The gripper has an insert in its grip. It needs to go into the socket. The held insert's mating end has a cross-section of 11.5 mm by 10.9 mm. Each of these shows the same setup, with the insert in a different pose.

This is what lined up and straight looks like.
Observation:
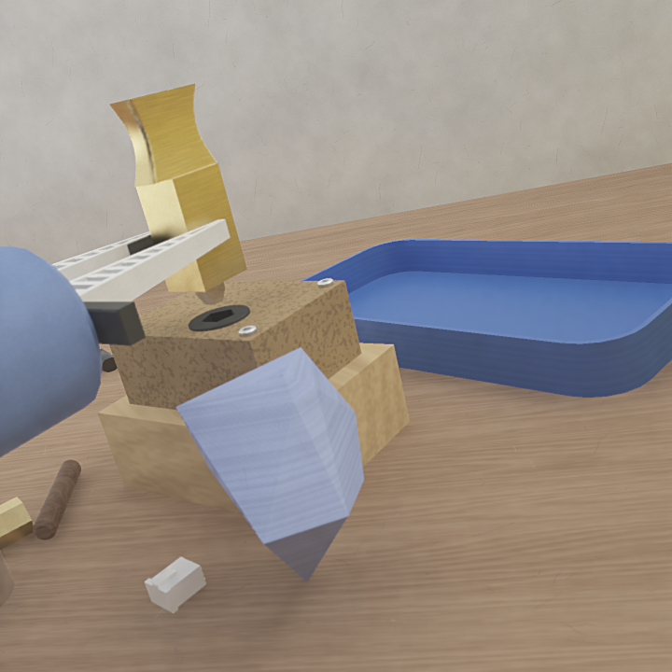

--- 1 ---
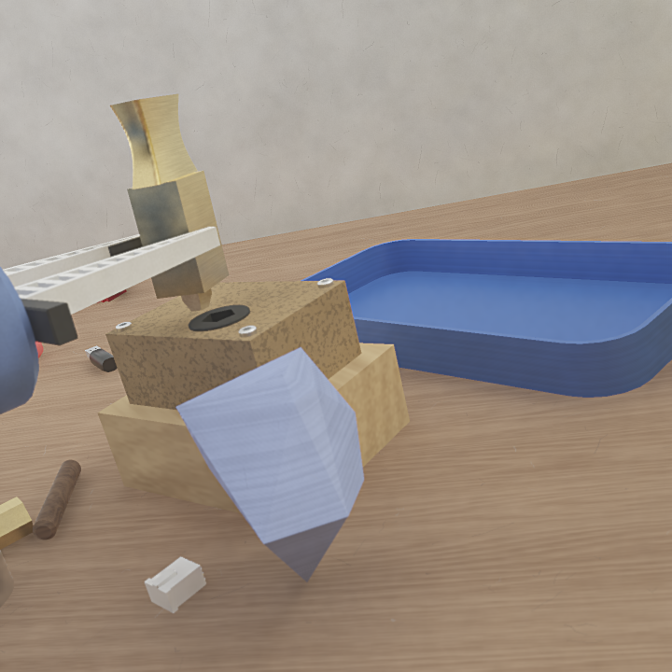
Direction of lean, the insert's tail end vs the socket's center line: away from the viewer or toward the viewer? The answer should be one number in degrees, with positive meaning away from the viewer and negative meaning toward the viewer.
2
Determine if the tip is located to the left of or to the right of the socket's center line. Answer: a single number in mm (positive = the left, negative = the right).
6.1

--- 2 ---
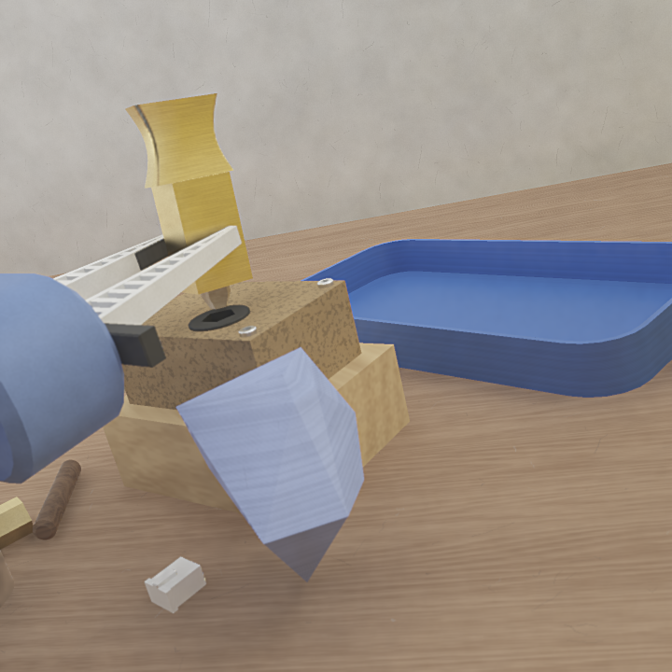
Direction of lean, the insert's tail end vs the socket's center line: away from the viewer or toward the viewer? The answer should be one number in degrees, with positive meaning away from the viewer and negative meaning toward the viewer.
5
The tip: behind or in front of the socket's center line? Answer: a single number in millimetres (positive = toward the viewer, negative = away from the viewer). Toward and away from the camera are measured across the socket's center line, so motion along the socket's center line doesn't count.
-4.3
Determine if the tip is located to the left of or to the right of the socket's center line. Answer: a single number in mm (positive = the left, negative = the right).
-1.3

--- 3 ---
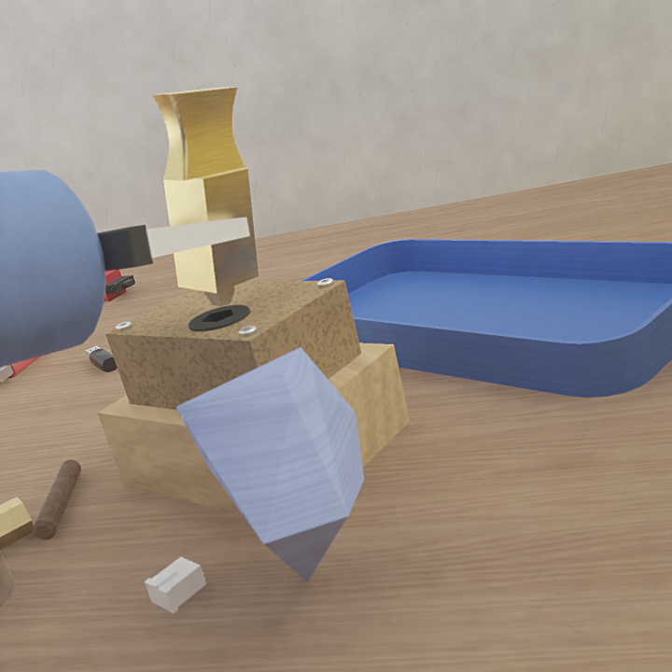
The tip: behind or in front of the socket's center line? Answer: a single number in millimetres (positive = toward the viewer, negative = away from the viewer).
-0.5
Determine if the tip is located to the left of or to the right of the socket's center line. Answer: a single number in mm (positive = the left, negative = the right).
-2.3

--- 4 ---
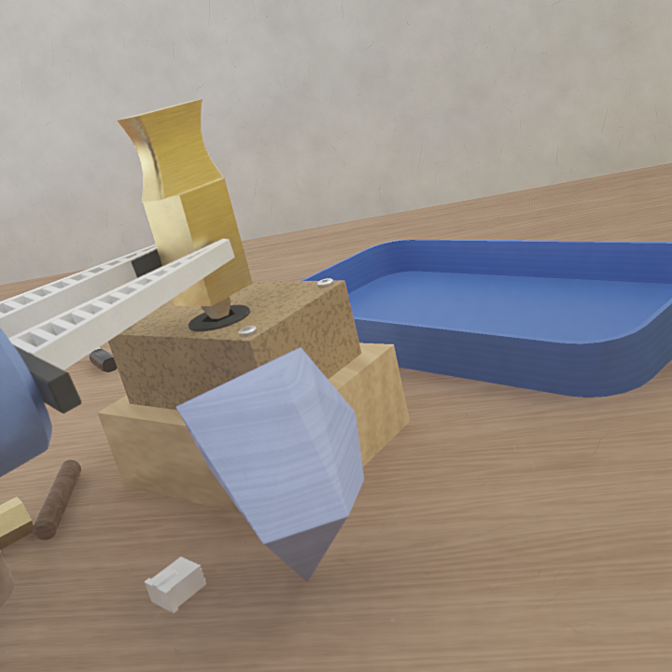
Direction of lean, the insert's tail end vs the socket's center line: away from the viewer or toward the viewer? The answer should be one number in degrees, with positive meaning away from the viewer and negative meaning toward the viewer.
0
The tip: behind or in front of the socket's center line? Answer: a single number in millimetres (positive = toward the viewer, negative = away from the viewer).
0.6
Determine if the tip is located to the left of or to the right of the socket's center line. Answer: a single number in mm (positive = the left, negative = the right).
-0.6

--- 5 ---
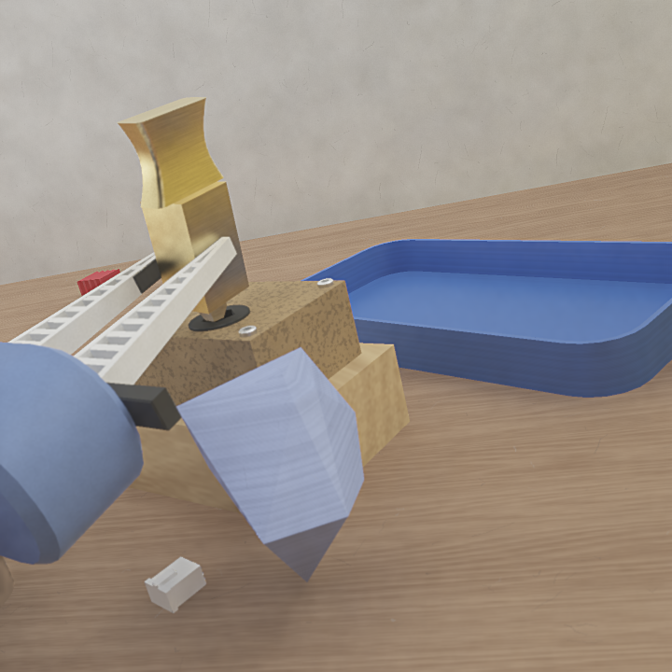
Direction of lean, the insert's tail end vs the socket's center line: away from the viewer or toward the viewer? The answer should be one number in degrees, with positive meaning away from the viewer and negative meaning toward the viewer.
-8
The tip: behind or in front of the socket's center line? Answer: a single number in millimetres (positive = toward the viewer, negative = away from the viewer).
4.1
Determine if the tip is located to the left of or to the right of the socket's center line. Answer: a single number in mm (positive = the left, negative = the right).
1.5

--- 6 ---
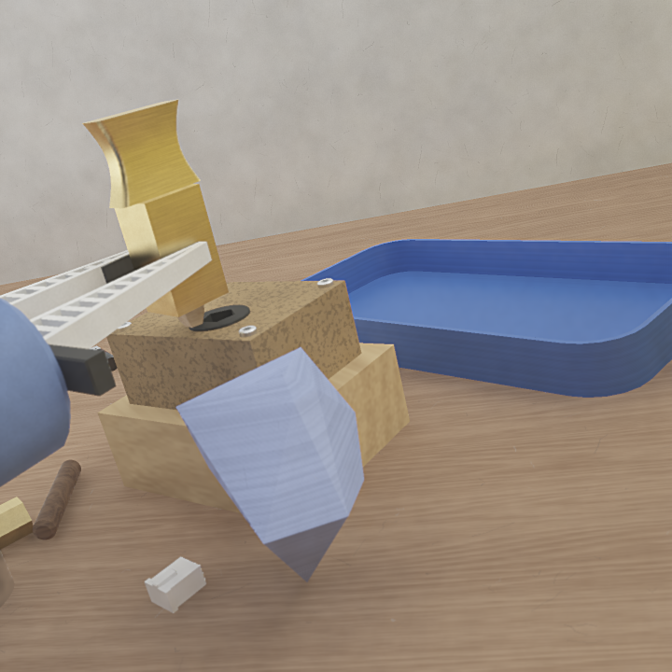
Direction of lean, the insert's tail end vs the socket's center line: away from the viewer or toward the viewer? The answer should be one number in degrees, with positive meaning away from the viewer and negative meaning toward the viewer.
-2
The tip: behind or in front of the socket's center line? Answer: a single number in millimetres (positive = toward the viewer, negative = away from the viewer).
8.0
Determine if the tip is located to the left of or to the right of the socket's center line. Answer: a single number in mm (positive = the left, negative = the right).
9.3

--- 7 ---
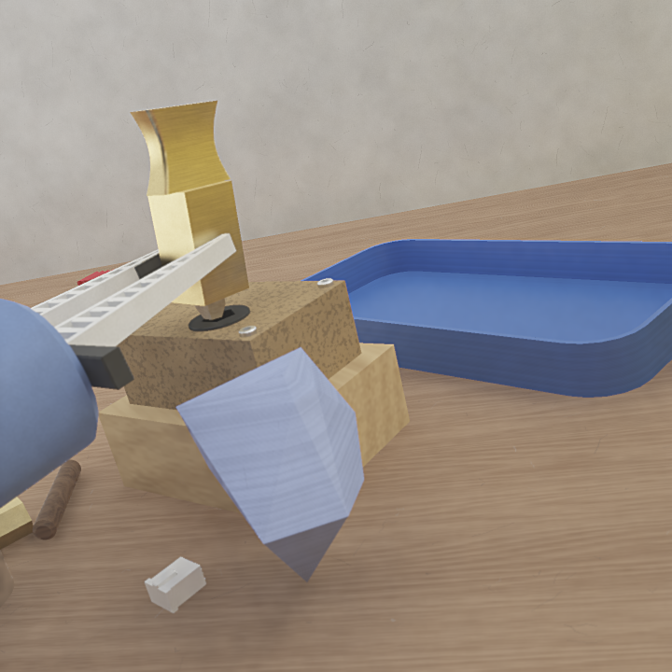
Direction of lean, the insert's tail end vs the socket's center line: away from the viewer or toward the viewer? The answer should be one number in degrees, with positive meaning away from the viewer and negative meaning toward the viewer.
1
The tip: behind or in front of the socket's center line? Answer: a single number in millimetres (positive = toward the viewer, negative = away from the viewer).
0.8
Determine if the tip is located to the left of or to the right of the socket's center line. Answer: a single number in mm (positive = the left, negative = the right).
2.0
